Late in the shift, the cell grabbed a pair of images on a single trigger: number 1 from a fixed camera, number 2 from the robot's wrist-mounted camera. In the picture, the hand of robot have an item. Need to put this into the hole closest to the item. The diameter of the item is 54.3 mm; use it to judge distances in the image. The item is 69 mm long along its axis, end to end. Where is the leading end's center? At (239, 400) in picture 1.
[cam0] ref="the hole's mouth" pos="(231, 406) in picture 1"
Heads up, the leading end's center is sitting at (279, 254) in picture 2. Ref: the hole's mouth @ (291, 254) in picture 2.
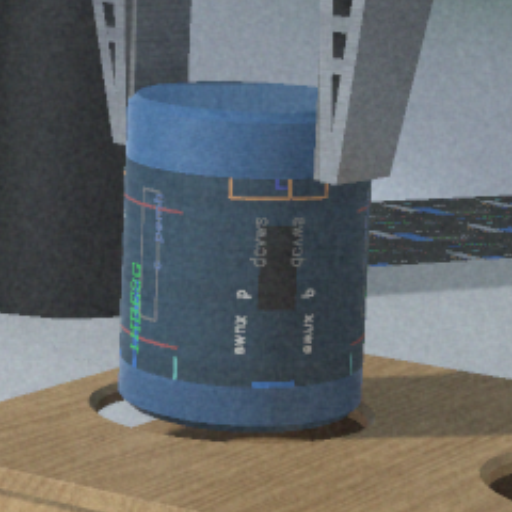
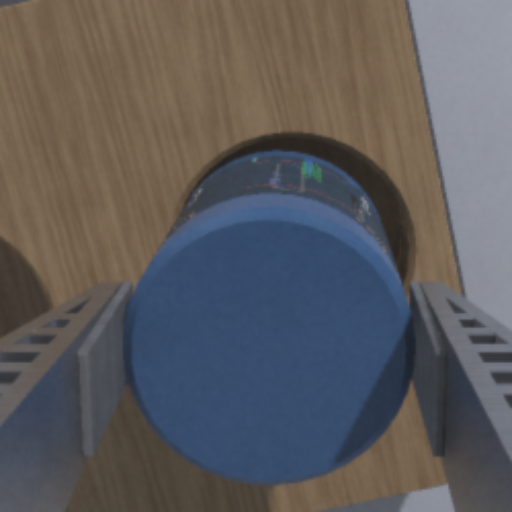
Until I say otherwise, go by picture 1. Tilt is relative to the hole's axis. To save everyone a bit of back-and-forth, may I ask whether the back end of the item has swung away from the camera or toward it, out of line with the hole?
Toward
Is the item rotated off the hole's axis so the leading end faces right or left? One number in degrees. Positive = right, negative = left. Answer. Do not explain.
1
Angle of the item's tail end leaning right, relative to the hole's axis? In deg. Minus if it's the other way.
-1
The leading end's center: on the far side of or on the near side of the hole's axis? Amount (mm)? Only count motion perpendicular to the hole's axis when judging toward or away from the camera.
2.7 mm to the near side
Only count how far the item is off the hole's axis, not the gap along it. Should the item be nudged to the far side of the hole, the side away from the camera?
Yes
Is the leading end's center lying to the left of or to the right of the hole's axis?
Right
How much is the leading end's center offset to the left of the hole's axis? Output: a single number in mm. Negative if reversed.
-1.7
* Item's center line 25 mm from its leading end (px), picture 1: (243, 290)
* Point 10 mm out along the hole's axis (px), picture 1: (233, 362)
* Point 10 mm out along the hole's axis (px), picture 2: (291, 267)
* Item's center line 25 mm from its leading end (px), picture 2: (276, 283)
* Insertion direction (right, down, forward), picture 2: [-0.01, -0.21, 0.98]
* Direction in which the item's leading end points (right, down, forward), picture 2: [0.00, -0.18, 0.98]
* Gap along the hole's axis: 2.2 mm
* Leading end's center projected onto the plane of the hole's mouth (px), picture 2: (280, 251)
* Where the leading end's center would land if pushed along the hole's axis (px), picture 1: (238, 410)
